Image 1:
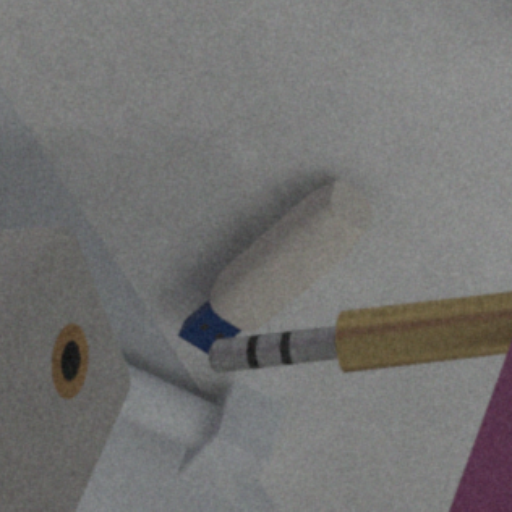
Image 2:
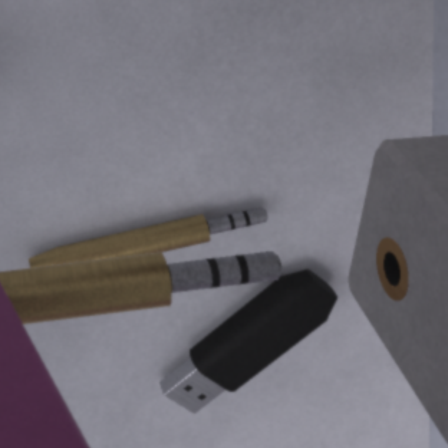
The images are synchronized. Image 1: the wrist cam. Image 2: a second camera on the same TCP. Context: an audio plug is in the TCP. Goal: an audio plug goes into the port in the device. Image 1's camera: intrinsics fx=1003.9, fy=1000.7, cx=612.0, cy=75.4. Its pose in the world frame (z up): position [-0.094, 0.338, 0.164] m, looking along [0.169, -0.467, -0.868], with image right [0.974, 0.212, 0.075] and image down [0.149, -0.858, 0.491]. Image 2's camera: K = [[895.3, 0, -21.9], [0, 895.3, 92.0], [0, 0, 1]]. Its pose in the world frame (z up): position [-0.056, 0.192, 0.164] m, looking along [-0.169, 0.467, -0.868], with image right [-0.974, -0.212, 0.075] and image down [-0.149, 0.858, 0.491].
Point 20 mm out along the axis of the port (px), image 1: (263, 345)
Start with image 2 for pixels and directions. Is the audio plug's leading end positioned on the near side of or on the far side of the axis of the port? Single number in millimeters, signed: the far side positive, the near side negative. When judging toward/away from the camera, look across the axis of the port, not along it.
-0.7
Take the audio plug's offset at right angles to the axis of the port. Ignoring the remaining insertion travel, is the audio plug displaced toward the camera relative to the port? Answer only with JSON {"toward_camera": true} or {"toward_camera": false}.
{"toward_camera": true}
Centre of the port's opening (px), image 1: (70, 360)
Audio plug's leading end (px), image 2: (278, 264)
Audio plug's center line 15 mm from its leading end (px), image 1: (353, 340)
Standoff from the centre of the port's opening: 14.2 mm
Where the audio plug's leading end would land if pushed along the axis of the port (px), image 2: (392, 255)
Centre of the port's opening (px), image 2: (392, 268)
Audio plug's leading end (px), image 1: (213, 356)
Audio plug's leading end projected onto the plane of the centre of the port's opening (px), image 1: (77, 368)
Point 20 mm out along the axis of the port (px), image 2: (231, 282)
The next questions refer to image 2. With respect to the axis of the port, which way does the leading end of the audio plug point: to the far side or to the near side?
Near side
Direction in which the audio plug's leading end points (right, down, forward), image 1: [-0.99, 0.11, -0.02]
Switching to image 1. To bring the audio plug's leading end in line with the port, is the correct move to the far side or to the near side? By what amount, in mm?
1.5 mm to the near side
